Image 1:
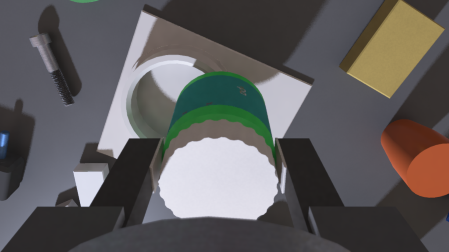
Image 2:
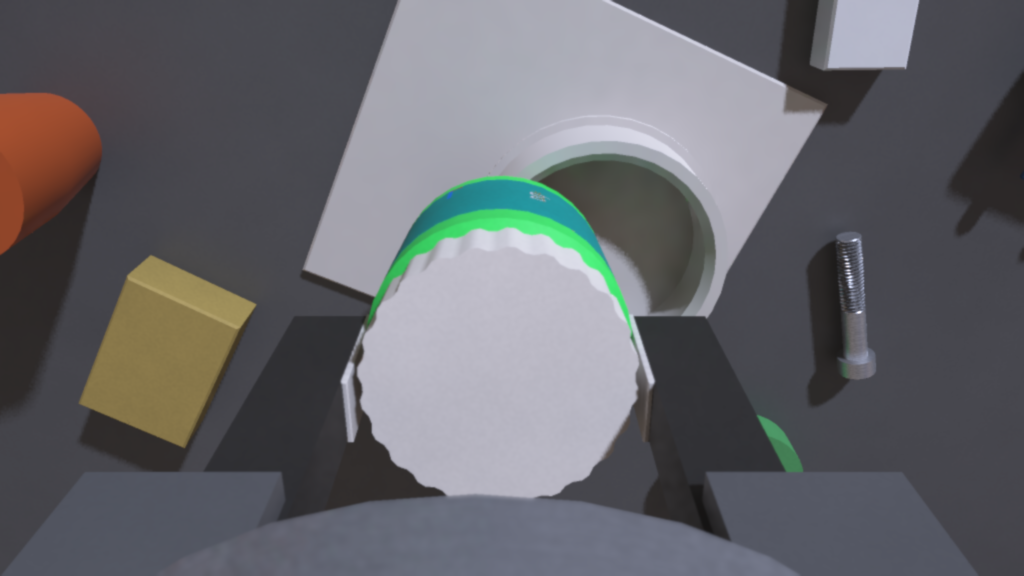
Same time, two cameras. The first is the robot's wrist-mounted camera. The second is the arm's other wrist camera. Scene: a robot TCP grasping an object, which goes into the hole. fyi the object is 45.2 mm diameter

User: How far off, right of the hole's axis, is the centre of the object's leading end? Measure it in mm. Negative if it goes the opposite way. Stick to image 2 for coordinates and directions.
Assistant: -22.5

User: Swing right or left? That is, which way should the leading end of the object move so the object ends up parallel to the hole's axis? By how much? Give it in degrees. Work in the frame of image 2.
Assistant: 1° right

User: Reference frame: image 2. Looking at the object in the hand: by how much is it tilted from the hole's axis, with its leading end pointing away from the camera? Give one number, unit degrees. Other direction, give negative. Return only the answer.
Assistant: 6

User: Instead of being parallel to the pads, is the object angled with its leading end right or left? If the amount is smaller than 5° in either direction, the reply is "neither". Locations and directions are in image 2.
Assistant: neither
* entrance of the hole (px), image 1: [176, 110]
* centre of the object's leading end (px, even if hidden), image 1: [220, 111]
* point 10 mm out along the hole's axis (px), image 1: [174, 117]
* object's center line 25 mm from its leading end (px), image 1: [219, 138]
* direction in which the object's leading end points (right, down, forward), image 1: [0.01, -0.51, 0.86]
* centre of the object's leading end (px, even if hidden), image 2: [501, 274]
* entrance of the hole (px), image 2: [600, 266]
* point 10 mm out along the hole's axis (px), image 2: [605, 283]
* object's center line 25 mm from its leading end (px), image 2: [500, 311]
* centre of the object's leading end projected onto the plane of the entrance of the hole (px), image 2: [501, 268]
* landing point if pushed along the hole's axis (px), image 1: [220, 109]
